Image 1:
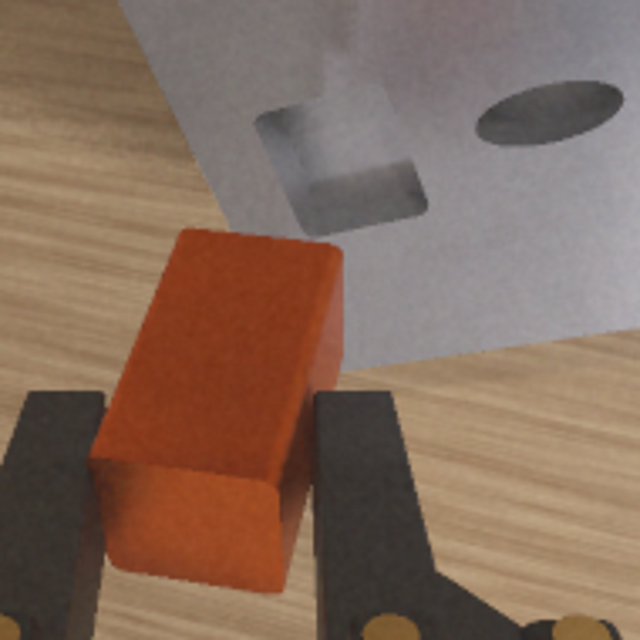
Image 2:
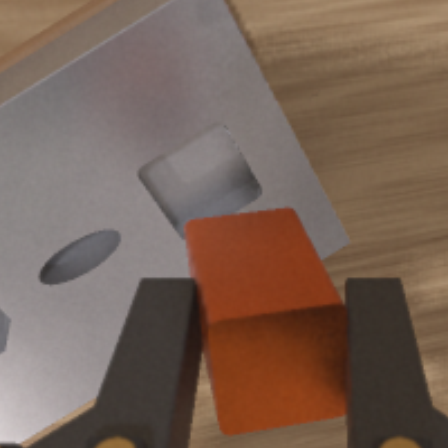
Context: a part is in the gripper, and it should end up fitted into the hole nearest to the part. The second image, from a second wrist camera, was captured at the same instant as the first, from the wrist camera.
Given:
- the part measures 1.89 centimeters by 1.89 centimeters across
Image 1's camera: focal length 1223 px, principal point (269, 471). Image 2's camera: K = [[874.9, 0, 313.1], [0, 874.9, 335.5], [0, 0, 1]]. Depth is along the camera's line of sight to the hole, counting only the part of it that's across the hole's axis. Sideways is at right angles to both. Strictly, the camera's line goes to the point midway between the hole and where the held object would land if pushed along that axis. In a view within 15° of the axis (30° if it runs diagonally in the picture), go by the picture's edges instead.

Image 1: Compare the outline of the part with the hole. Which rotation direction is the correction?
Counterclockwise
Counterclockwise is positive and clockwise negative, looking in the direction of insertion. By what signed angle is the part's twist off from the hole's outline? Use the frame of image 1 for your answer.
-24°
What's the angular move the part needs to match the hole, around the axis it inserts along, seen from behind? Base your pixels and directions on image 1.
24 degrees counterclockwise
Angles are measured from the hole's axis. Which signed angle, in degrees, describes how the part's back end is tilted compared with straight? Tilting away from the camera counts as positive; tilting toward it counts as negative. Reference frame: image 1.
+3°
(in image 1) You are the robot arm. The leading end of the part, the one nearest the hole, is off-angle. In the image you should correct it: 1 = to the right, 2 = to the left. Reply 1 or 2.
1
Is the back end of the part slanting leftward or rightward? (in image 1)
It slants rightward.
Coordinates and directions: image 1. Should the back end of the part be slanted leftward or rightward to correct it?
It should be slanted leftward.
